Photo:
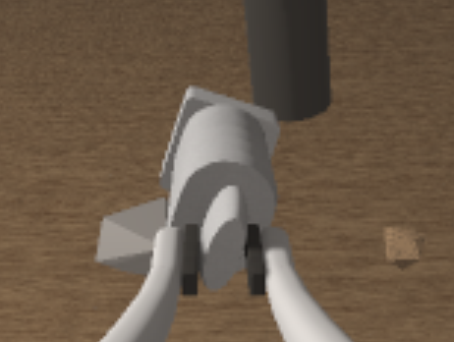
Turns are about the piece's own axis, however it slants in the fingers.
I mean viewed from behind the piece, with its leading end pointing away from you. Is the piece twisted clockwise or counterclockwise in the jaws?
clockwise
